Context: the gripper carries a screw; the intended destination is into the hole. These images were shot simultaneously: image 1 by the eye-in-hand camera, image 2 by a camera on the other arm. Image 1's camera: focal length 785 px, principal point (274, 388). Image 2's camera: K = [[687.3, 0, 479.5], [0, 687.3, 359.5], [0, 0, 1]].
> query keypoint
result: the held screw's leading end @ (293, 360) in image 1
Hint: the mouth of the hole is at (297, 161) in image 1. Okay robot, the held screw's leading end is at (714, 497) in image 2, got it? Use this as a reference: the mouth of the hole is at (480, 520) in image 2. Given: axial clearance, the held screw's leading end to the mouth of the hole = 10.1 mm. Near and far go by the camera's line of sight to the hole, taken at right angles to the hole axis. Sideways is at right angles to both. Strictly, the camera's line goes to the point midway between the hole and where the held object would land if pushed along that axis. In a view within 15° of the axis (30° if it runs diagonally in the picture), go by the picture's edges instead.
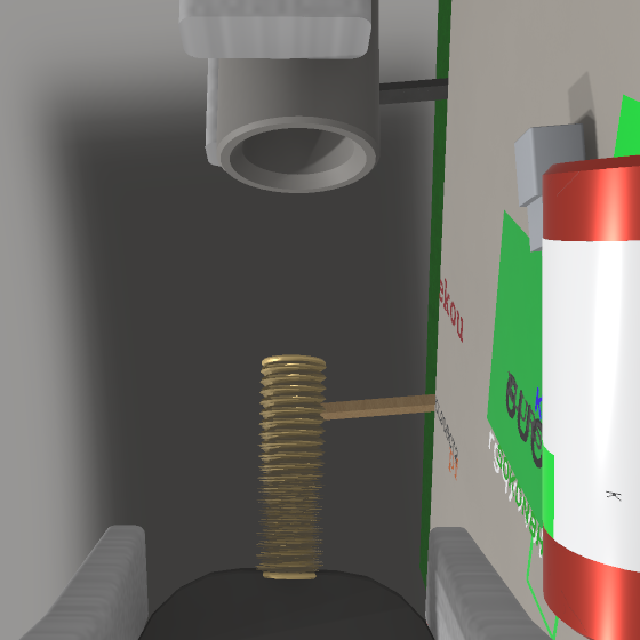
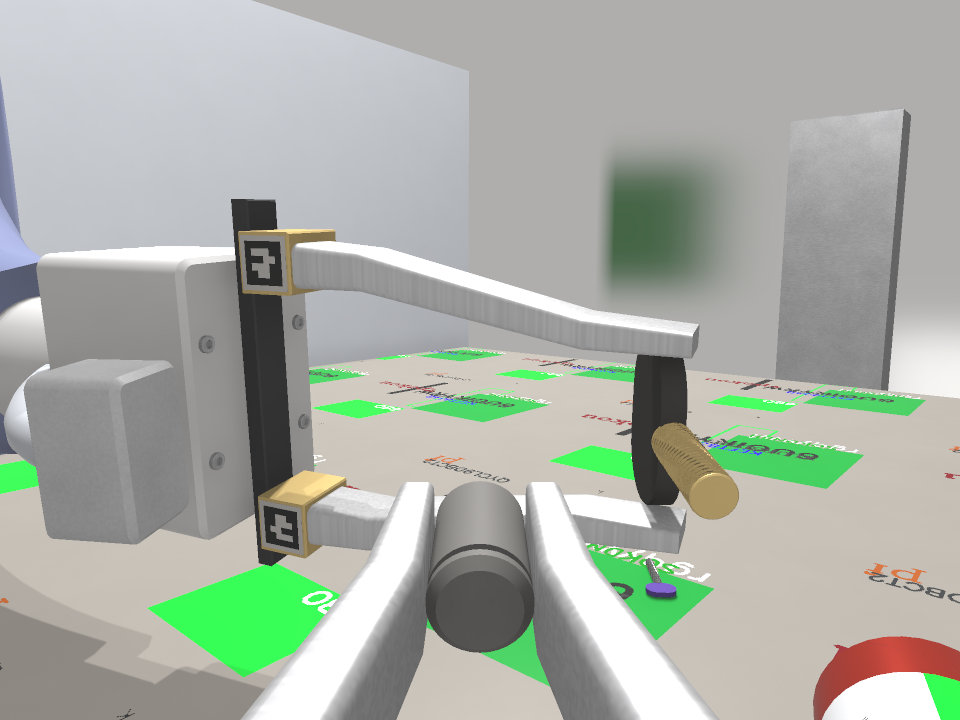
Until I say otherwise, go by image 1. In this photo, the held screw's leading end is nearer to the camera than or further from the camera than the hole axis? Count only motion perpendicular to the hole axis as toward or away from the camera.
Further
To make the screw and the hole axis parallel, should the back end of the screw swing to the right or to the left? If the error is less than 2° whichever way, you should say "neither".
neither
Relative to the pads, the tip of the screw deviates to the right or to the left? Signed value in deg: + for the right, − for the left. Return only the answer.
1
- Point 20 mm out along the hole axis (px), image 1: (295, 368)
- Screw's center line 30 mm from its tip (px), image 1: (289, 565)
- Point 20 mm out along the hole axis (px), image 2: (480, 477)
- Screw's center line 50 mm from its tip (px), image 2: (652, 416)
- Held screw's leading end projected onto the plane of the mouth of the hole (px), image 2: (733, 521)
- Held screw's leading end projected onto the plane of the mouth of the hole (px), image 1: (294, 295)
